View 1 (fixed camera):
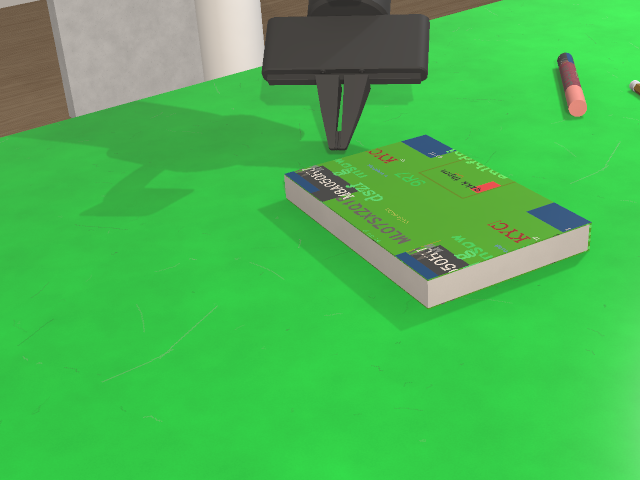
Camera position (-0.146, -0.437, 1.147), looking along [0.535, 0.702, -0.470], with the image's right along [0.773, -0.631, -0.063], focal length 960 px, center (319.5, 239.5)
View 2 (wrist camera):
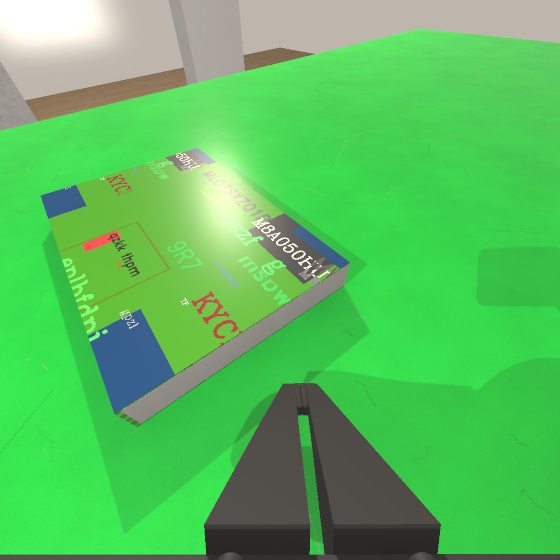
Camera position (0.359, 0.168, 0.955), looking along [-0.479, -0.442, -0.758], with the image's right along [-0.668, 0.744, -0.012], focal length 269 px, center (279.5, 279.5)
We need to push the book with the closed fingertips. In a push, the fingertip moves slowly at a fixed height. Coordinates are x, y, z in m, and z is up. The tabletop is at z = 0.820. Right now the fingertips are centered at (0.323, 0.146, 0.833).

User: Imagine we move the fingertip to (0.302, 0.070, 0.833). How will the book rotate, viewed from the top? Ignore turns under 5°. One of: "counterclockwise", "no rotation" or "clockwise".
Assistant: no rotation

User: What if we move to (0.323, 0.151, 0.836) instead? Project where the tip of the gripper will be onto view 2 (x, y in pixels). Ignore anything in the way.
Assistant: (310, 393)

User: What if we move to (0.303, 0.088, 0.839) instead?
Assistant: (242, 285)

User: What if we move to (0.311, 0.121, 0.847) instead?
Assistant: (276, 321)
